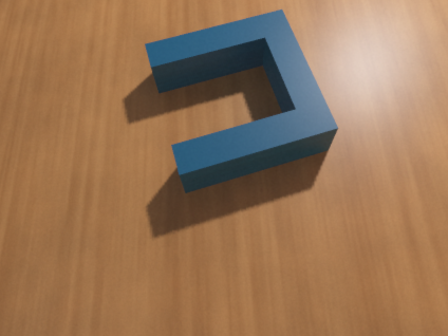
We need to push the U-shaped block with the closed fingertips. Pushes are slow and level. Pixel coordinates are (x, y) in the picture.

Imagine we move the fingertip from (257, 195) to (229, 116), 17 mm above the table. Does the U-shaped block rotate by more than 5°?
Yes.
